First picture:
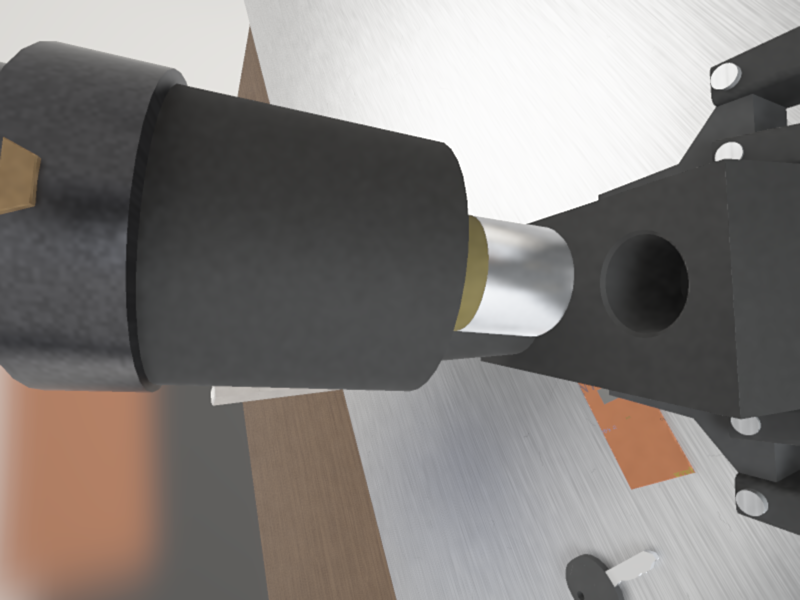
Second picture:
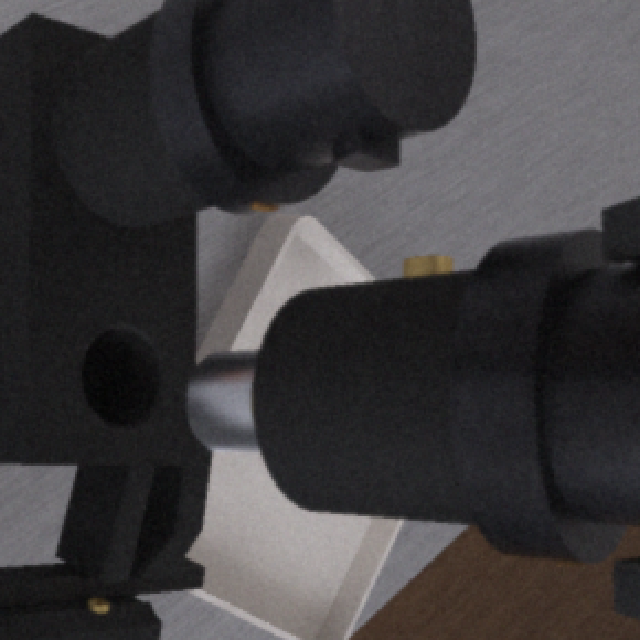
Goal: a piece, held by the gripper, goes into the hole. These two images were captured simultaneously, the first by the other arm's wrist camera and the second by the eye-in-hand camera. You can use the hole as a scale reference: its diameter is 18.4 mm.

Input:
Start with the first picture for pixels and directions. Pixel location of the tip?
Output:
[538, 282]

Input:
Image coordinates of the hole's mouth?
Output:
[639, 284]

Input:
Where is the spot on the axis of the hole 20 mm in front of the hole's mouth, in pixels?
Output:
[547, 287]

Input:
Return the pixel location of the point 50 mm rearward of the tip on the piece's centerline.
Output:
[183, 239]

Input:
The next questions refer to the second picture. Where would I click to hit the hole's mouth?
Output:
[124, 376]

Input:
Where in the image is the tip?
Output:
[218, 402]

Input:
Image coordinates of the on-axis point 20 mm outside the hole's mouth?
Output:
[192, 370]

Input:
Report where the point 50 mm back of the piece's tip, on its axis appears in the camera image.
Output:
[510, 397]

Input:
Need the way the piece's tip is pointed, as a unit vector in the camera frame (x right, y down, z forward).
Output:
[-0.69, 0.00, 0.72]

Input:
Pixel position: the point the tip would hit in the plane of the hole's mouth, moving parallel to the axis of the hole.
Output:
[127, 406]

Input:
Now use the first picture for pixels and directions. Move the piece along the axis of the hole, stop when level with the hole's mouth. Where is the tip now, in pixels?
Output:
[666, 277]

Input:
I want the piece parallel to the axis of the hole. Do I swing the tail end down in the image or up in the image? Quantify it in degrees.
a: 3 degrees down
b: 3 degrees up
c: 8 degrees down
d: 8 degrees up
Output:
c

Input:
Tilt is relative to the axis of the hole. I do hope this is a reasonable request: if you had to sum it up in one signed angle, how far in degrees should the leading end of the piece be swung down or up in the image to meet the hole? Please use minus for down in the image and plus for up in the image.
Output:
+8°

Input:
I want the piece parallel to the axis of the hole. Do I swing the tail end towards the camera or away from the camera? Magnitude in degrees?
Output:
Away, 1 degree

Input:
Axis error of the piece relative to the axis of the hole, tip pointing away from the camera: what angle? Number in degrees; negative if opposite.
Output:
1

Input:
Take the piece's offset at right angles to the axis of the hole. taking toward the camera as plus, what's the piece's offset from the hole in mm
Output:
+5.6 mm
